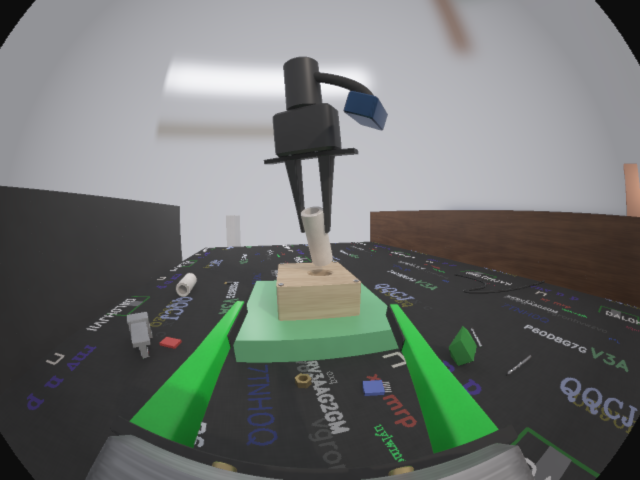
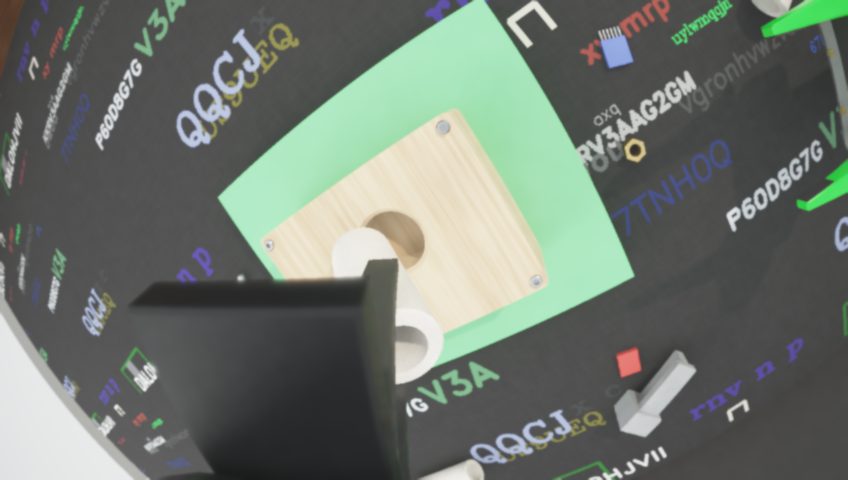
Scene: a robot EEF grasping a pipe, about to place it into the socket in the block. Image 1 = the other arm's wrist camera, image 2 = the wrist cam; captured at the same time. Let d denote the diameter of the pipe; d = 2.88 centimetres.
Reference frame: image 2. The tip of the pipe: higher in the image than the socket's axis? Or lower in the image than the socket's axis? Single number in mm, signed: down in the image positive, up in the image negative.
+1
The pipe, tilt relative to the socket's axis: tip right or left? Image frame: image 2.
Left
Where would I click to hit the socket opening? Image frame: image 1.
[320, 272]
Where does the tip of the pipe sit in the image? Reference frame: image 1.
[322, 259]
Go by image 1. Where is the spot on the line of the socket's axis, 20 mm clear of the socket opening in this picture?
[320, 258]
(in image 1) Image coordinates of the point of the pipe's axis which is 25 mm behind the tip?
[319, 245]
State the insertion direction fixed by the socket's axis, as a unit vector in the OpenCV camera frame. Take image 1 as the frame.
[0.01, 0.99, 0.10]
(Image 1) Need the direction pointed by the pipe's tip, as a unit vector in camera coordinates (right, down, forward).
[0.19, 0.84, 0.51]
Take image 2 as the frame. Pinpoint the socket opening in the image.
[392, 243]
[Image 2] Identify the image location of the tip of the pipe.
[361, 256]
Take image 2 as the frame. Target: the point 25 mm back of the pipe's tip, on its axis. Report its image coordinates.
[370, 279]
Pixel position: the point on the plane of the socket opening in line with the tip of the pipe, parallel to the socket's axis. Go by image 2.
[371, 243]
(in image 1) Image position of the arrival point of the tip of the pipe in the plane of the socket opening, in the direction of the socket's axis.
[322, 270]
